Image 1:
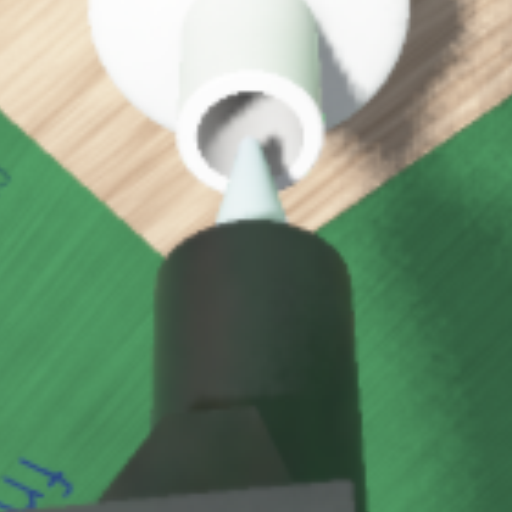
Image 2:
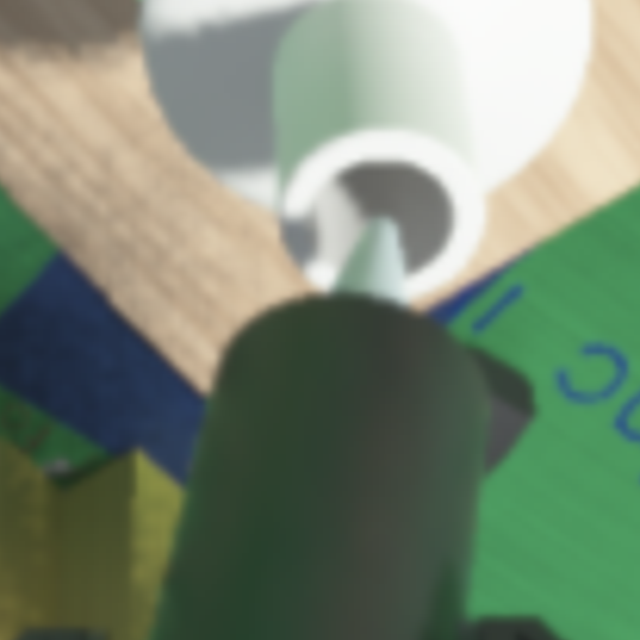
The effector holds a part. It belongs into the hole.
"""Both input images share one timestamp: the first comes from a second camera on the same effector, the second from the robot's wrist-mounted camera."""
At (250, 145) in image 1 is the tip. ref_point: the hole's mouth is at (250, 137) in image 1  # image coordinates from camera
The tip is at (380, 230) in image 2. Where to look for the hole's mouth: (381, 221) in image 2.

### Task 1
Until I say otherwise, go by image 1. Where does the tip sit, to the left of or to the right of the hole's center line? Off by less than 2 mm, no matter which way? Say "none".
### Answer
none

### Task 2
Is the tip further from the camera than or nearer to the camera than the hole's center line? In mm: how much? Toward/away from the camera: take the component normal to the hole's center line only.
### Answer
0.1 mm further

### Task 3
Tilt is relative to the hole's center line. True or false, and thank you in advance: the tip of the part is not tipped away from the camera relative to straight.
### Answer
True

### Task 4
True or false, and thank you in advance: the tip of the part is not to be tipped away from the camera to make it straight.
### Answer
False
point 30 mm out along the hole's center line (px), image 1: (251, 309)
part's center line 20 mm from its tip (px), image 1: (252, 278)
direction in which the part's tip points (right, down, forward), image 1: [-0.02, -0.76, 0.65]
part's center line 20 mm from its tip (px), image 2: (352, 388)
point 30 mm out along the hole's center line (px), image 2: (402, 469)
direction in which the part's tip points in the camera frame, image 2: [0.12, -0.63, 0.76]
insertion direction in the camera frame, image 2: [-0.03, -0.64, 0.77]
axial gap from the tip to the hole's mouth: 1.3 mm
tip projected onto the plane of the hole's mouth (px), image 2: (380, 220)
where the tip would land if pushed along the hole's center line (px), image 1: (249, 138)

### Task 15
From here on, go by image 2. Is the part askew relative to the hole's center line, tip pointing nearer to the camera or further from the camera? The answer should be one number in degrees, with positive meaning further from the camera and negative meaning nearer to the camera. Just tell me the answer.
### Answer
+1
